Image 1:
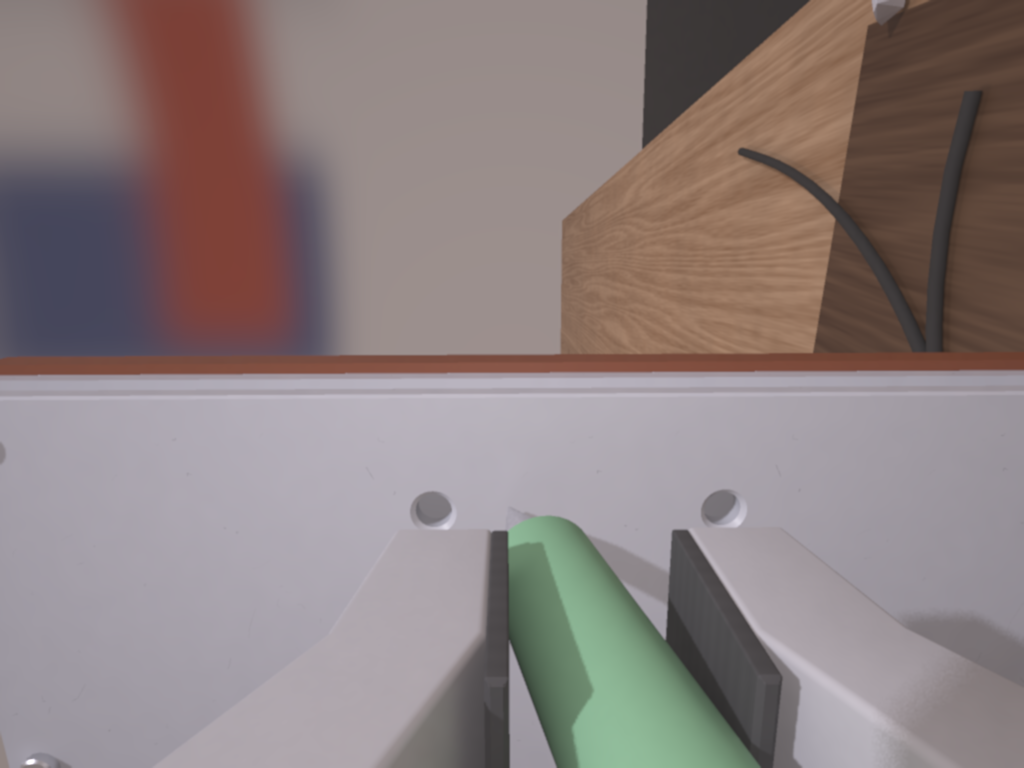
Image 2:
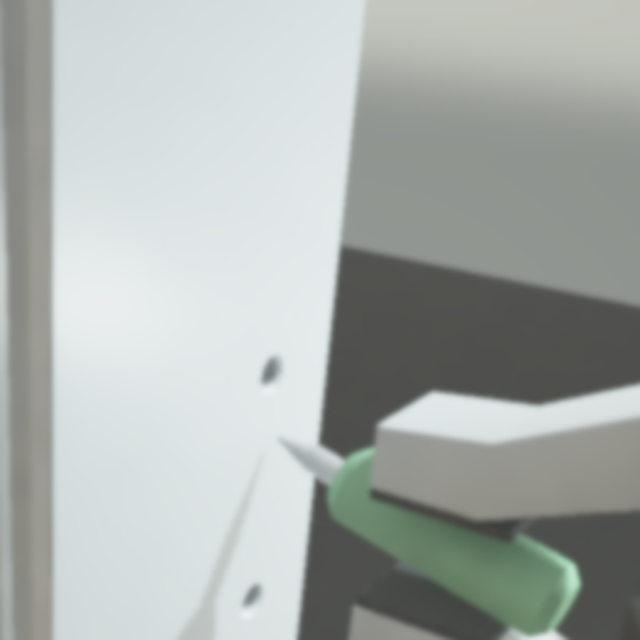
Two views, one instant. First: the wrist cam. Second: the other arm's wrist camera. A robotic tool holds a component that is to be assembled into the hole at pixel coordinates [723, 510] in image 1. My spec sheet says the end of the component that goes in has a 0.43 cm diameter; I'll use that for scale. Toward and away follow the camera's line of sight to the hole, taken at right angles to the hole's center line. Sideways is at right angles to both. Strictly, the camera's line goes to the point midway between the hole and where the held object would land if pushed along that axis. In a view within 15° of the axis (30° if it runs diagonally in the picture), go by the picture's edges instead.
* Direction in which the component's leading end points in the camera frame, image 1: [-0.24, -0.24, 0.94]
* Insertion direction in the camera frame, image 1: [-0.01, -0.25, 0.97]
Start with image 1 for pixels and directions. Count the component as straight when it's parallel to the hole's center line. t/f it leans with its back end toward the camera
false
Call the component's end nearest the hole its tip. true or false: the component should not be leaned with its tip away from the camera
false
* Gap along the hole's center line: 1.3 mm
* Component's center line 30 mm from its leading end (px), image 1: [592, 659]
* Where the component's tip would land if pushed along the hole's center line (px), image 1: [509, 504]
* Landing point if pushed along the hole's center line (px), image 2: [270, 435]
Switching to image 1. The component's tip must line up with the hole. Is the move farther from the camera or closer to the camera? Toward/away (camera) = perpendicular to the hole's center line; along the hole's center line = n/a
Farther
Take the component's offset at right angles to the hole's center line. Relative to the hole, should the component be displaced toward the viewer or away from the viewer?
Away from the viewer
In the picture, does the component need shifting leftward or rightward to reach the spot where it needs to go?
It needs shifting rightward.
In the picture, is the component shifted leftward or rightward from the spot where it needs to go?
It's shifted leftward.
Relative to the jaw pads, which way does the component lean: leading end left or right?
Left
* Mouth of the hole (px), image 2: [252, 600]
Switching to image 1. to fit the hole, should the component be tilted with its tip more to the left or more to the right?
right
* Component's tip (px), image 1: [509, 508]
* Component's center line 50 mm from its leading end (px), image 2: [562, 608]
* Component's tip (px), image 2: [277, 437]
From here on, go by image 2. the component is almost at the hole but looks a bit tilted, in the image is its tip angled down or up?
its tip is angled up.
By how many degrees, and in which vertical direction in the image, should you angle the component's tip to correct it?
12° down
